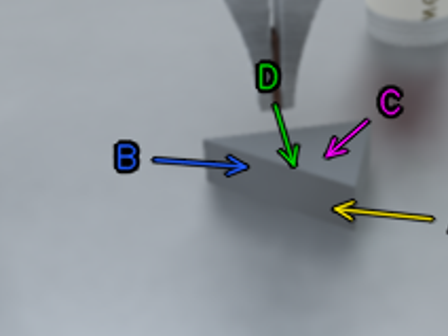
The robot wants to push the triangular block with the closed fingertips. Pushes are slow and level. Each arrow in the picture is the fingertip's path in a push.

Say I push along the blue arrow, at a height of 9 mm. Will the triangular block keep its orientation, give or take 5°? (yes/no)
yes
